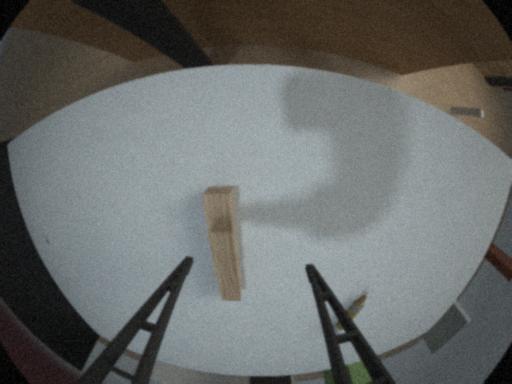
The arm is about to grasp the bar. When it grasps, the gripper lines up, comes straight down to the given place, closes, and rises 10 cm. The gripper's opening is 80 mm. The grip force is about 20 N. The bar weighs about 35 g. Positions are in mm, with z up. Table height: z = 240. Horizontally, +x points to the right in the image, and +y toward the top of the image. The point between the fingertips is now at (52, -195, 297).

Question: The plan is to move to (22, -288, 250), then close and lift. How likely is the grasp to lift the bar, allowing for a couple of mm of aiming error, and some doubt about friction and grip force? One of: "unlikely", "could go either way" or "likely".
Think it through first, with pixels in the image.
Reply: Open fingertips: (195, 288) and (260, 295)
Their height above the table: 10 mm
Way in: clear.
The fingers overlap it by 10 mm from their tips.
Width at the pads: 22 mm
Once gripped, the pads press on it head-on.
Weight: about 35 g
Center of mass: (225, 253), 64 mm horizontally from the middle of where it's gripped
The pads can hold that.
Answer: likely
